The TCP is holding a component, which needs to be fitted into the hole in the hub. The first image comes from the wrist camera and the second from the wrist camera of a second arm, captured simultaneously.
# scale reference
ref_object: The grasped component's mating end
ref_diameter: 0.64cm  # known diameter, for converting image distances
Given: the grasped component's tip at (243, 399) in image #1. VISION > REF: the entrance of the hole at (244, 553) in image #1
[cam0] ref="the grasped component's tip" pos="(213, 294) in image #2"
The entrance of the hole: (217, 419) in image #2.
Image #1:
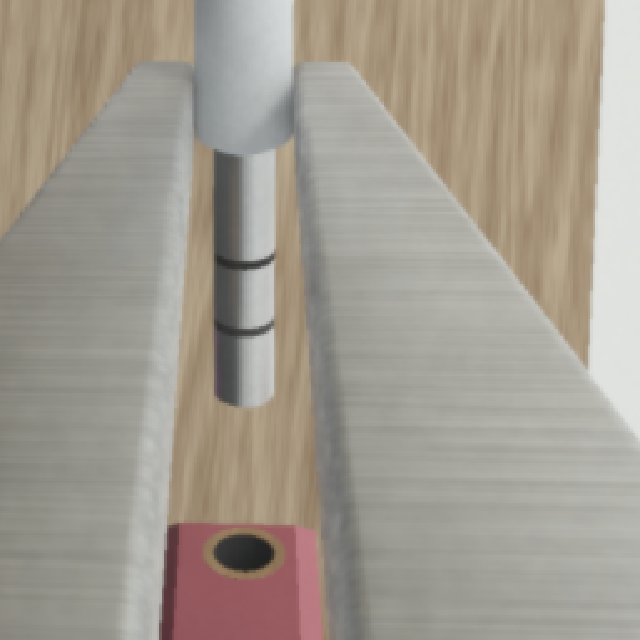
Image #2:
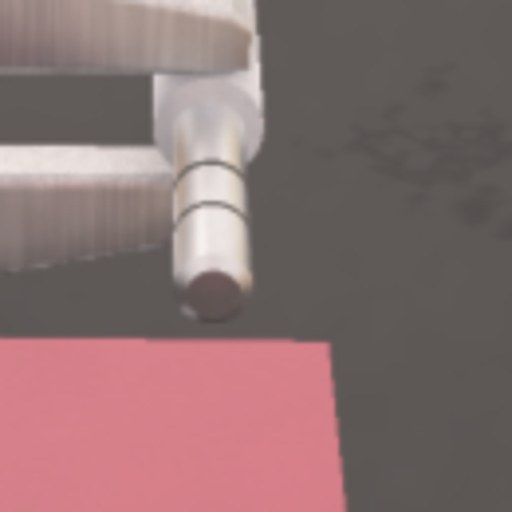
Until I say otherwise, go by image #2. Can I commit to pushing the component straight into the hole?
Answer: Yes. It's lined up and straight, so push it straight in.
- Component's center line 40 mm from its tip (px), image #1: (243, 40)
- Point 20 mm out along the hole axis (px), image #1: (244, 388)
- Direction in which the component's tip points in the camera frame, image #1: [0.02, 0.96, 0.27]
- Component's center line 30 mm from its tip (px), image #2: (208, 128)
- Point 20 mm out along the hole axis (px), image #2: (213, 286)
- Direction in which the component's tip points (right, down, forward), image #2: [-0.05, 0.52, -0.85]
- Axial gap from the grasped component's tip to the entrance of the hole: 18.7 mm
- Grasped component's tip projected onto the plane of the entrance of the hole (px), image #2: (217, 419)
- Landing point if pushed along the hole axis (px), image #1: (243, 553)
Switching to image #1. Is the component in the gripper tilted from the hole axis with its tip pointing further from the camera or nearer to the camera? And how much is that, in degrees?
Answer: 0°
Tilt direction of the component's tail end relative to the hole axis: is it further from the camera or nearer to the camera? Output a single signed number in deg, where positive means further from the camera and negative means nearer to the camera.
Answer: 0
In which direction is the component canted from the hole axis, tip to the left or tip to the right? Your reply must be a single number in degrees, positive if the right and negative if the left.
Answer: 0
